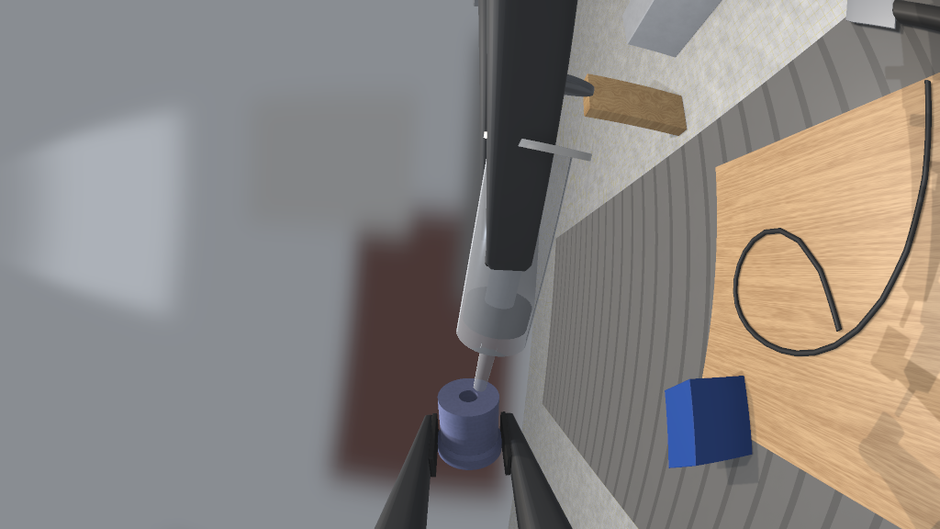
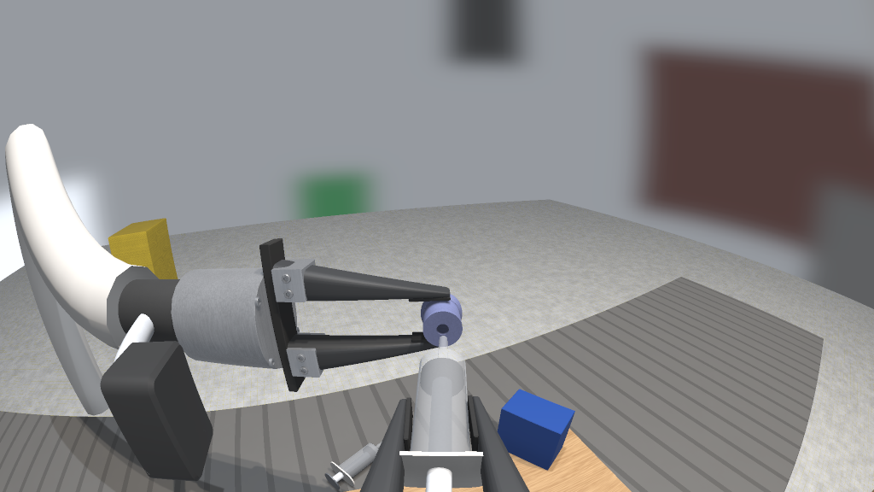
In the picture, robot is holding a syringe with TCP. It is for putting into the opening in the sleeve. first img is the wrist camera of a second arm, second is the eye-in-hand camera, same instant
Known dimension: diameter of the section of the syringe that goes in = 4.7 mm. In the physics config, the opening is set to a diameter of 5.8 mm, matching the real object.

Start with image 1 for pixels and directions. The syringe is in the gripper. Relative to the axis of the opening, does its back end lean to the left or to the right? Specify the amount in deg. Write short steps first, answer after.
Tip at (479, 387)
30 mm back along its center line: (499, 300)
If it were straight, that would be at (478, 296)
The difference has a component of 20.5 px to the right
At about 3.82 px/mm, that's 20.5 / 3.82 = 5.4 mm
Its back end leans asin(5.4 / 30) = 10° that way, so its tip points to the left
Answer: Right, 10 degrees
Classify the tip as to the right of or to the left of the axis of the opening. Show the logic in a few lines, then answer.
Tip at (479, 387), opening at (468, 396)
Gap along the axis ≈ 3.2 mm
Pushed straight in, it lands at (479, 395)
Its miss has a component of 11.1 px to the right
Scale that way ≈ 3.28 px/mm
Offset = 11.1 / 3.28 = 3.4 mm
Answer: Right
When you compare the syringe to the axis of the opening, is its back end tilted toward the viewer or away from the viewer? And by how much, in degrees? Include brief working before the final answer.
Tip at (479, 387)
30 mm back along its center line: (499, 300)
If it were straight, that would be at (478, 296)
The difference has a component of 2.4 px toward the viewer
At about 1.55 px/mm, that's 2.4 / 1.55 = 1.5 mm
Its back end leans asin(1.5 / 30) = 3° that way, so its tip points away from the viewer
Answer: Toward, 3 degrees
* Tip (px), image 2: (443, 338)
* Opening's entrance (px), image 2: (442, 329)
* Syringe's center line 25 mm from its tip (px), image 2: (442, 375)
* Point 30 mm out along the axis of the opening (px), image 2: (445, 362)
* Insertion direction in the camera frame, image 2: [-0.02, -0.20, 0.98]
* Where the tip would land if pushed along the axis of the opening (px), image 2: (443, 335)
